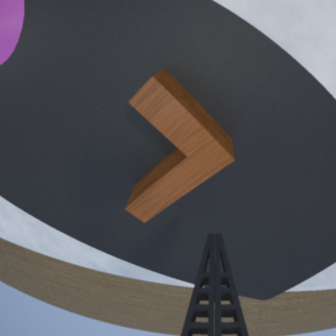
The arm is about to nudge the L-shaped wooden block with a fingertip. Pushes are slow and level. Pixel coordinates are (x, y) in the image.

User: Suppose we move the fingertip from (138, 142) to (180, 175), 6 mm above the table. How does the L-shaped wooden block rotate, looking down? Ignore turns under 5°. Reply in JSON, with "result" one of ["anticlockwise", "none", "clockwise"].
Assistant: {"result": "anticlockwise"}

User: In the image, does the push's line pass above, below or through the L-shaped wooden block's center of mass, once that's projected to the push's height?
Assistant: Below it

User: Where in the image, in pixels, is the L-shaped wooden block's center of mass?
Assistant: (174, 155)
